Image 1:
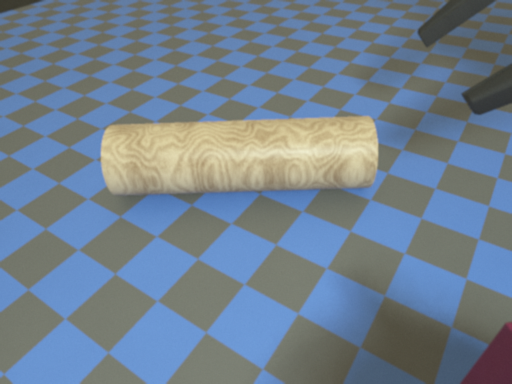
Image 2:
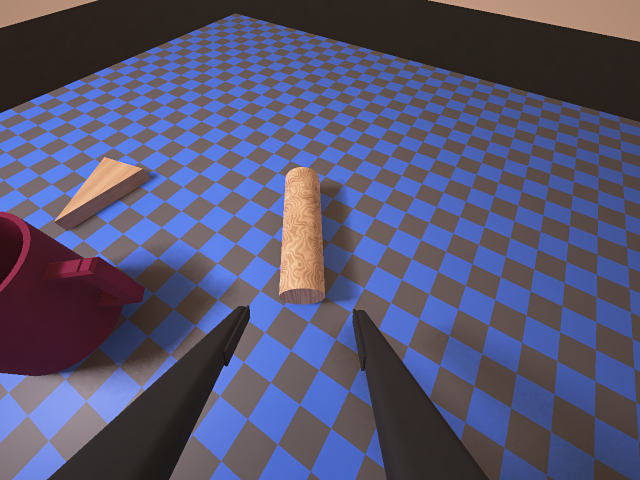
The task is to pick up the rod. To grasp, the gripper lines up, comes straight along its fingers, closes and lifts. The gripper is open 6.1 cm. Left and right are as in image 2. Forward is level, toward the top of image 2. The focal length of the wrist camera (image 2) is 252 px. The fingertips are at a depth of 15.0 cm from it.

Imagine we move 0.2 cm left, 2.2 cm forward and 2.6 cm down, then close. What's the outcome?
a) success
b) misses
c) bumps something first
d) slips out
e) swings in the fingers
b
